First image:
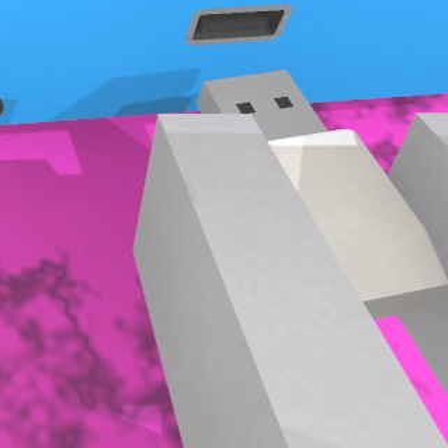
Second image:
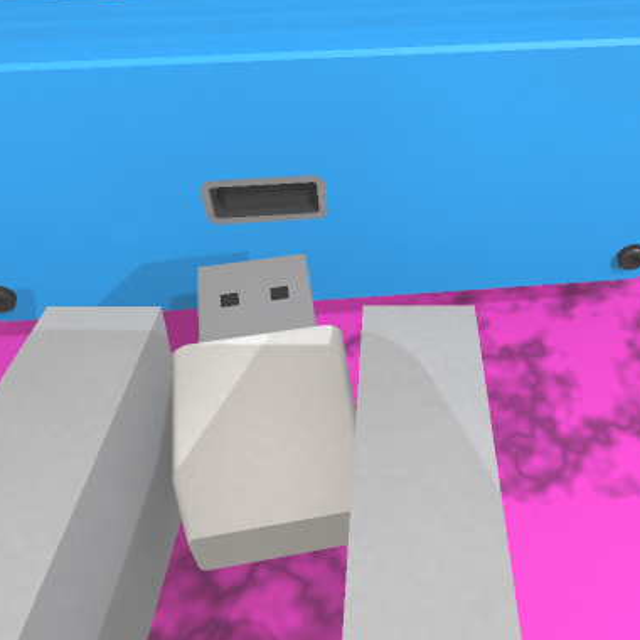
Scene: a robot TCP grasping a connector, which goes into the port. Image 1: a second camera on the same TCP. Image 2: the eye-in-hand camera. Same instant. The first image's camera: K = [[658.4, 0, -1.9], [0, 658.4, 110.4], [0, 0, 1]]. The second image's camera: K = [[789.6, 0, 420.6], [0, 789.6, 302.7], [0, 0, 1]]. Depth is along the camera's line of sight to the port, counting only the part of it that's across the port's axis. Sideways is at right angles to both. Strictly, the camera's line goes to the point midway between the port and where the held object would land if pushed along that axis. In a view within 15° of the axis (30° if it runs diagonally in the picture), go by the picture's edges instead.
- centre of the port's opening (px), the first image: (237, 25)
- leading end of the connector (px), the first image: (240, 85)
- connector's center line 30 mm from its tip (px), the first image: (362, 286)
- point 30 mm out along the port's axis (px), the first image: (330, 206)
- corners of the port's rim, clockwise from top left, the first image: (199, 14), (285, 9), (274, 35), (191, 40)
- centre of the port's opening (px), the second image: (265, 200)
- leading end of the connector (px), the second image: (254, 272)
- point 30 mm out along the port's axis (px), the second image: (258, 417)
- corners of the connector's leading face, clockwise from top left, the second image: (196, 266), (305, 251), (308, 279), (204, 293)
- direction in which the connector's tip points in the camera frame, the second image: [-0.20, -0.74, 0.64]
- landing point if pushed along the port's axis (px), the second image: (256, 222)
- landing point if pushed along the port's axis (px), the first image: (220, 43)

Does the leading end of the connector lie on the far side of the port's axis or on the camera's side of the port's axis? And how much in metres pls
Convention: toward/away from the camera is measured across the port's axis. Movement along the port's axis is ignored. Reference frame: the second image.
far side, 0.0037 m

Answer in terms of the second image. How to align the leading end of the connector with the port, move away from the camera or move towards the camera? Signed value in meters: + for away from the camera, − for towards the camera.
-0.0037

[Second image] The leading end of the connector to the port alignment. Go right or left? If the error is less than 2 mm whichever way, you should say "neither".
neither

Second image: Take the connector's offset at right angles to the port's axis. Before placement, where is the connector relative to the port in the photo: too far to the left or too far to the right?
It's too far to the left.

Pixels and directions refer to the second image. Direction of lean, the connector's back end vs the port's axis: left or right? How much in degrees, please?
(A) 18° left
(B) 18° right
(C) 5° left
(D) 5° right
D

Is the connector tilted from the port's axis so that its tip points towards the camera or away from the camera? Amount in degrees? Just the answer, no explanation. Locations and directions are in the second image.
away, 1°

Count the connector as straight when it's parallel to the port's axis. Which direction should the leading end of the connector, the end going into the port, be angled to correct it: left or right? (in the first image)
right
